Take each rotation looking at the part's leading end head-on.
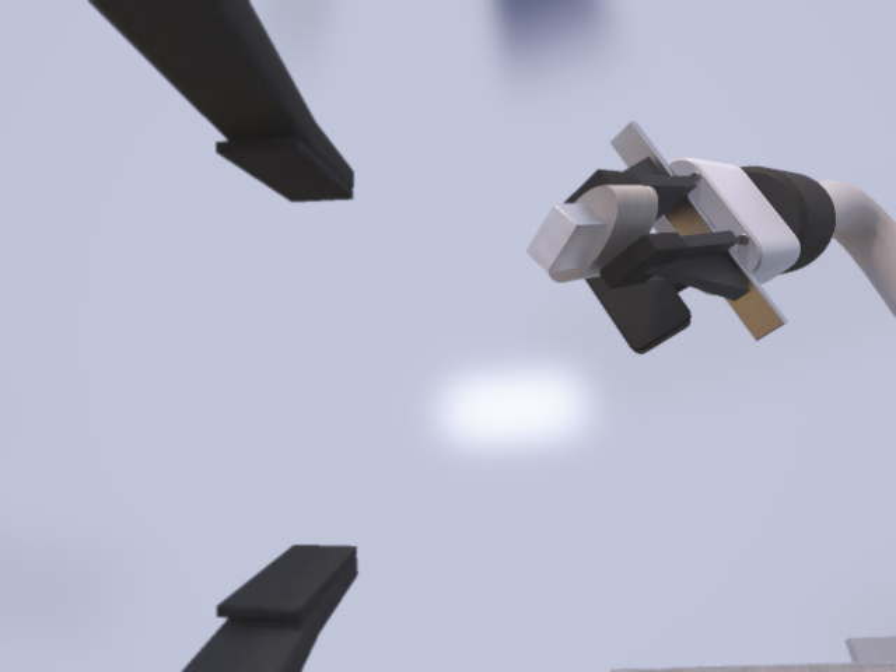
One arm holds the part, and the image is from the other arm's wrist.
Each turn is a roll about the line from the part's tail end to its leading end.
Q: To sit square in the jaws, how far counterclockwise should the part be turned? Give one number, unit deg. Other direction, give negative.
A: -14
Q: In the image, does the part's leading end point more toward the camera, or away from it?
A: toward
